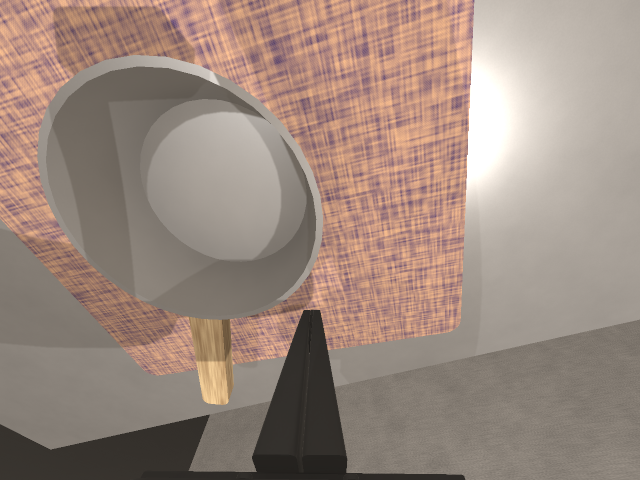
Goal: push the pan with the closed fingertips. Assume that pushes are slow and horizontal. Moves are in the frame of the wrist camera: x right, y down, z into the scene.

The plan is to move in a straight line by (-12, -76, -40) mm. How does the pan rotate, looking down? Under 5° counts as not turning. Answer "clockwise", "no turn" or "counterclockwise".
counterclockwise
